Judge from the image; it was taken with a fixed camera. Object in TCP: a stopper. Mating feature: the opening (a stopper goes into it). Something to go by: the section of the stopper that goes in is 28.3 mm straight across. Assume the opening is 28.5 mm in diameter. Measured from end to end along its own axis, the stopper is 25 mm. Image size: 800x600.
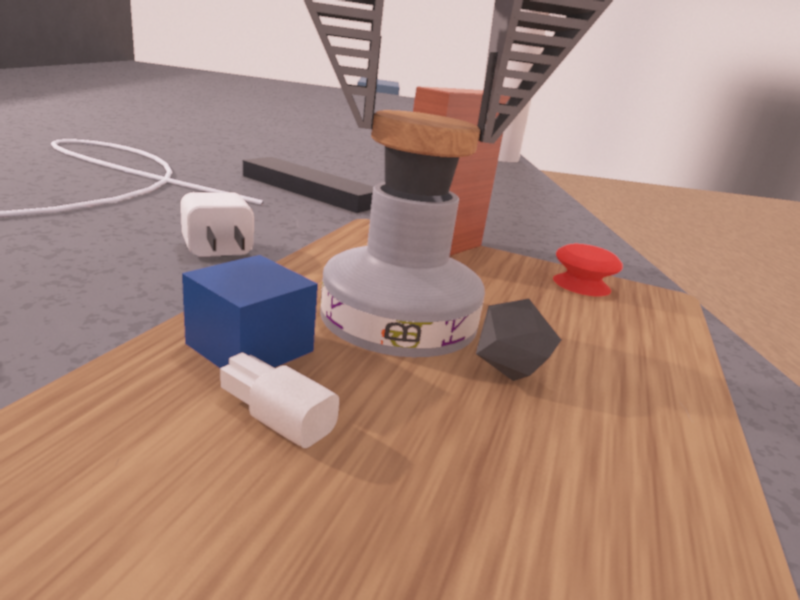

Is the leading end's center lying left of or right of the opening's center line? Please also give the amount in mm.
0 mm
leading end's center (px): (416, 186)
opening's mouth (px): (416, 192)
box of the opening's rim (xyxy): [380, 182, 452, 202]
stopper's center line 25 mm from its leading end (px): (426, 119)
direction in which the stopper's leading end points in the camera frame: [-0.13, 0.90, 0.42]
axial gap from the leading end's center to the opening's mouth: 2 mm
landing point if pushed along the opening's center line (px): (416, 192)
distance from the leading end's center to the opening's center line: 0 mm
